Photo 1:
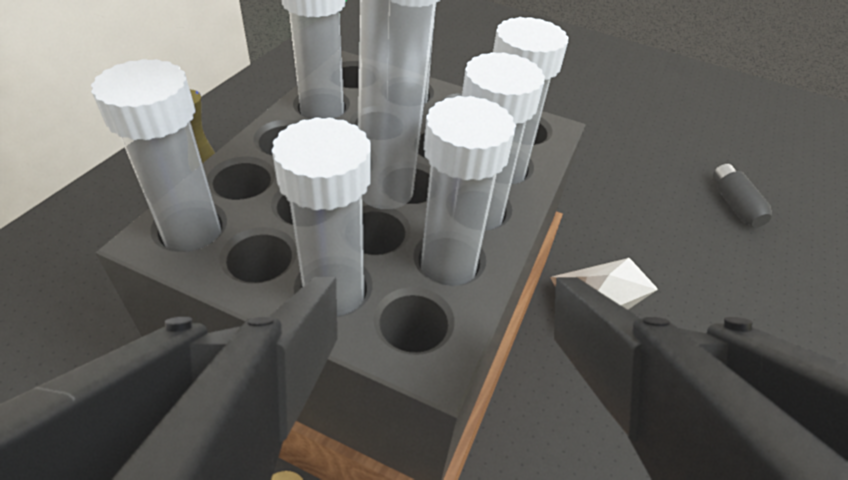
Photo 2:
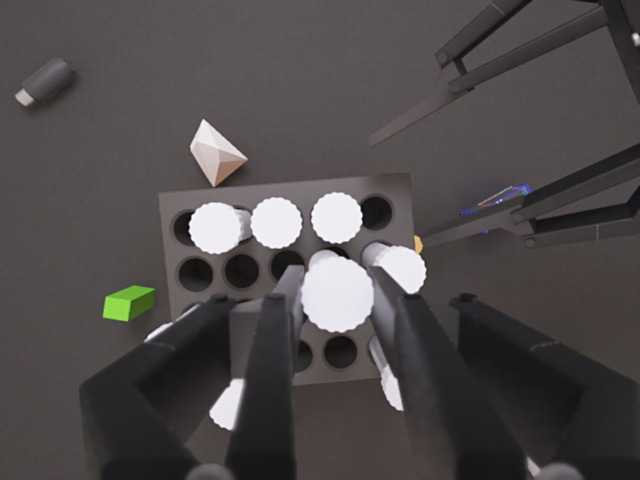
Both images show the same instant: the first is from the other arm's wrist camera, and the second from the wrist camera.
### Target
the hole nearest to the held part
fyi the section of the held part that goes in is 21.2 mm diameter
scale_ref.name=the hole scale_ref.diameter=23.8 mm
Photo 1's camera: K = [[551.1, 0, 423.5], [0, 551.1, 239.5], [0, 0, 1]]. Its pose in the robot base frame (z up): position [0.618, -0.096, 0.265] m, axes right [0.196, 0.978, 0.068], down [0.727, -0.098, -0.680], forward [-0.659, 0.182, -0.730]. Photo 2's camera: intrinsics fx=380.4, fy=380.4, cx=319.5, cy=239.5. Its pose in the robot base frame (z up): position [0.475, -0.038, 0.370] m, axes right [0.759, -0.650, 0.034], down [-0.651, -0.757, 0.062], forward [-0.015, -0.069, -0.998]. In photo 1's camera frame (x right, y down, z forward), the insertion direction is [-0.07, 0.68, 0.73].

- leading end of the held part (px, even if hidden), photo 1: [385, 191]
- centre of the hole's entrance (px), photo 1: [375, 228]
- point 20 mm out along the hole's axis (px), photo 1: [375, 191]
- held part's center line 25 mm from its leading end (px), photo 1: [388, 138]
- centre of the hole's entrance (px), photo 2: [333, 263]
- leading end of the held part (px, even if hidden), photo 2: [325, 266]
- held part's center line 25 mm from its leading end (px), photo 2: [327, 270]
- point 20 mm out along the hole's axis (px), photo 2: [335, 267]
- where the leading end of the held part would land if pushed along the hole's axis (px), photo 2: [324, 263]
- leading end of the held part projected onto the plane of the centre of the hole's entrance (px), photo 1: [384, 219]
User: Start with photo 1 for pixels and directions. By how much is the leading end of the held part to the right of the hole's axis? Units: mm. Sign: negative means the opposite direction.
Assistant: 3
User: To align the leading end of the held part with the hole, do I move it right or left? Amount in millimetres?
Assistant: 3 mm left
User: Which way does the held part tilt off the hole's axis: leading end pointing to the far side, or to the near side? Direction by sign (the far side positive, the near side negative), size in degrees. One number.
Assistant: 1
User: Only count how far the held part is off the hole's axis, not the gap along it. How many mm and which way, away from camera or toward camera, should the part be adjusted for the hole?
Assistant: 5 mm toward the camera.
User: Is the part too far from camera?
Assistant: Yes
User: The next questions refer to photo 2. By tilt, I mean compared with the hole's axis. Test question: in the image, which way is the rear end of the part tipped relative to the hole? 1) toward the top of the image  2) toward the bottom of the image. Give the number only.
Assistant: 1
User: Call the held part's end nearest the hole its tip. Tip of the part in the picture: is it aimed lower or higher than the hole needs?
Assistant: lower
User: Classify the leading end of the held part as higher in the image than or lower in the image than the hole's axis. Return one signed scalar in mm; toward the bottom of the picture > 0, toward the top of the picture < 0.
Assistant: 0
